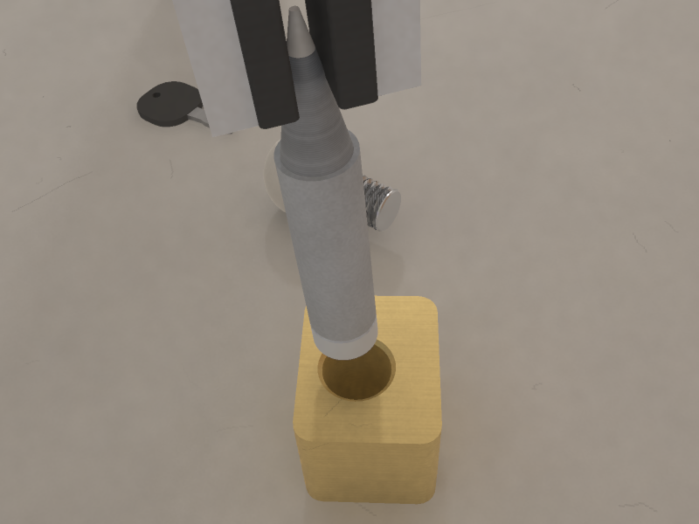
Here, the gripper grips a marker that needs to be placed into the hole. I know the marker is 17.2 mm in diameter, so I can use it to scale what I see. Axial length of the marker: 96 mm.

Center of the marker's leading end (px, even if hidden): (345, 334)
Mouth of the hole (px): (356, 367)
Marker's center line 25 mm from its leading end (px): (336, 274)
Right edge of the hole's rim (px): (391, 364)
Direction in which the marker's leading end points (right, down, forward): [0.09, 0.64, 0.76]
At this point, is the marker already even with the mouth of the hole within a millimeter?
No
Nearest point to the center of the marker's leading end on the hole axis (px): (355, 343)
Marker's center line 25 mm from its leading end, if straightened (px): (340, 273)
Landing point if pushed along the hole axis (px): (347, 357)
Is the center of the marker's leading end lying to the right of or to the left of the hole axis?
Left
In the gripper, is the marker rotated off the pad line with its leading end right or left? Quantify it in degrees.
0°
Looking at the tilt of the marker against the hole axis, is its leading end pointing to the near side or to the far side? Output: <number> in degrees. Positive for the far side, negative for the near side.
1
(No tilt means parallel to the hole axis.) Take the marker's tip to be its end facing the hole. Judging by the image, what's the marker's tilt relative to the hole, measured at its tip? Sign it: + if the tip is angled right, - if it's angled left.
2°
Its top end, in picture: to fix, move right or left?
right
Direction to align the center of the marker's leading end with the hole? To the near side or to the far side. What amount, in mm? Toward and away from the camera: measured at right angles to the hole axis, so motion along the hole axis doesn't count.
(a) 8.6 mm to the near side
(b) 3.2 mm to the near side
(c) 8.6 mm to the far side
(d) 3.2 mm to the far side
b
